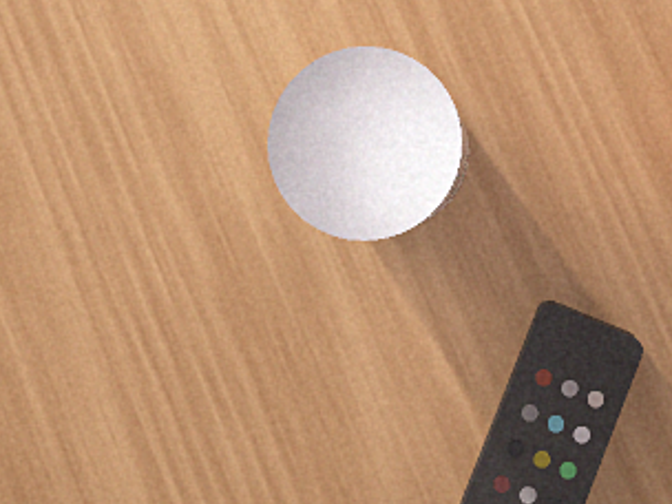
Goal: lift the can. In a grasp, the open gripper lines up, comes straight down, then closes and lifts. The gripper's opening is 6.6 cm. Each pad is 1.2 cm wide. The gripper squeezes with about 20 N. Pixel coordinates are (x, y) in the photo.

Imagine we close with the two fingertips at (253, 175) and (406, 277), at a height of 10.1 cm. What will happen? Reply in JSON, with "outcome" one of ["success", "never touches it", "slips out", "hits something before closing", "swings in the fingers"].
{"outcome": "slips out"}
